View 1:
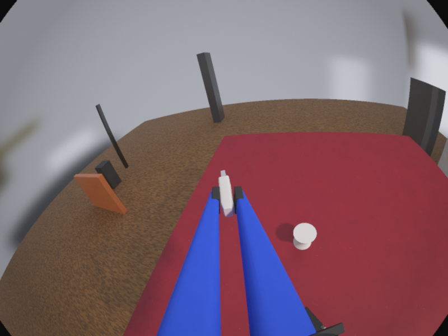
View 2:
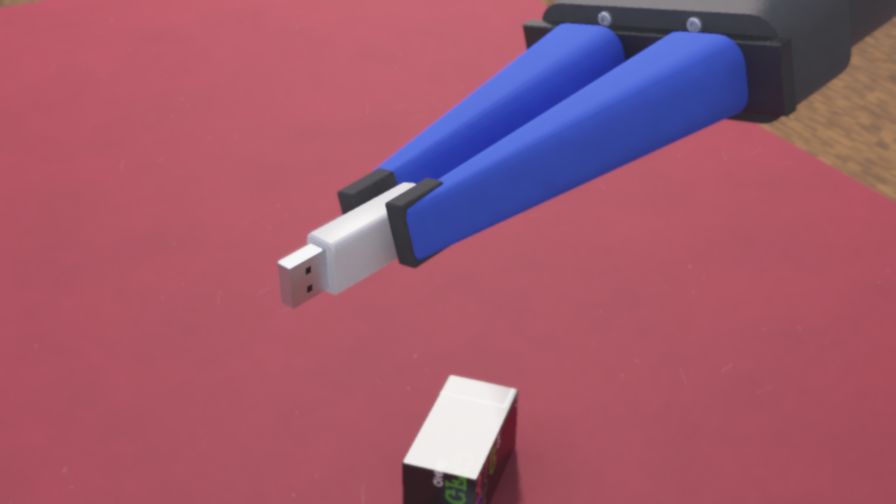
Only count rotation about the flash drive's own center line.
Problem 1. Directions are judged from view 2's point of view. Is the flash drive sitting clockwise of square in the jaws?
yes
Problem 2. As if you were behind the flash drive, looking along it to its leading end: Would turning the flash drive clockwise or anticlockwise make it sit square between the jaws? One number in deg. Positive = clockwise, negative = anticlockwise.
+12
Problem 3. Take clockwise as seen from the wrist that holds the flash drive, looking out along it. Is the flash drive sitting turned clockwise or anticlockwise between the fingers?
anticlockwise
